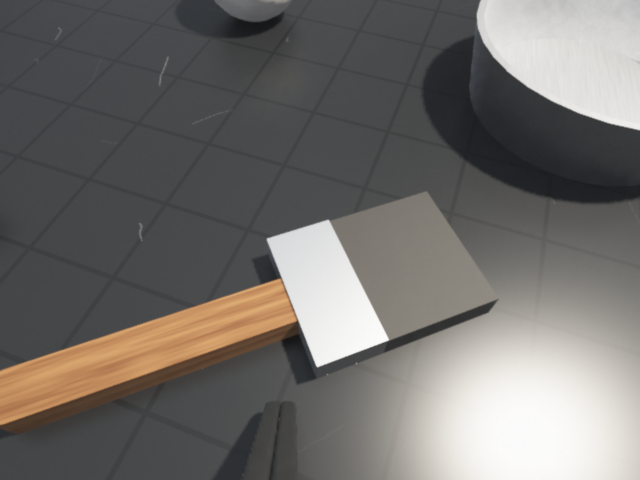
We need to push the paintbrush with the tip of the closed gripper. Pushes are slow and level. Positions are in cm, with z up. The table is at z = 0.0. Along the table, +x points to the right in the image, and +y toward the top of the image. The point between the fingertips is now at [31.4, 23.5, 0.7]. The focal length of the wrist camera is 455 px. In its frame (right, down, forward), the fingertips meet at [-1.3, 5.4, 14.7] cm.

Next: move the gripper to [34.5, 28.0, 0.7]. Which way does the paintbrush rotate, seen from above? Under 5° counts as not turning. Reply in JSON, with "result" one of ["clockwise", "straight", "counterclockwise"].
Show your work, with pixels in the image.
The push goes from [281, 407] to [366, 285].
In the image, it goes mostly up.
The center of mass is at [301, 301].
The push's line passes right of the center of mass.
Pushing up, right of the center of mass, turns it counterclockwise.
Answer: {"result": "counterclockwise"}

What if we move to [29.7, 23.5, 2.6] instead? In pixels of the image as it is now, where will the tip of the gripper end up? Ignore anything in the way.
[217, 390]

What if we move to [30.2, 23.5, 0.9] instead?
[243, 405]

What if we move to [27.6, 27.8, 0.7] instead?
[184, 289]
